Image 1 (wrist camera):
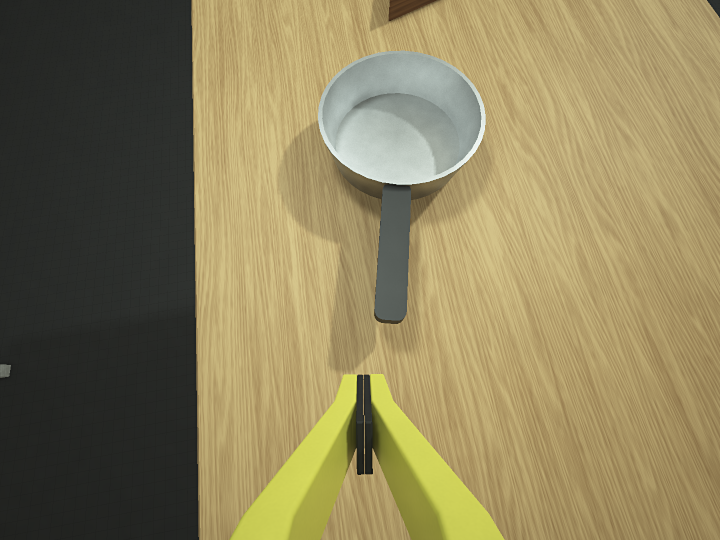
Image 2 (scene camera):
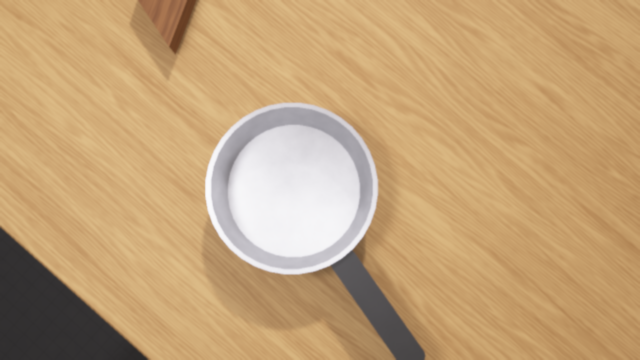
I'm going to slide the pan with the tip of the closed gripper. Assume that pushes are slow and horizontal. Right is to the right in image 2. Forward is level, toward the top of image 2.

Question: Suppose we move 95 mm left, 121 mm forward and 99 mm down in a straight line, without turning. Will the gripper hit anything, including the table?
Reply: Yes
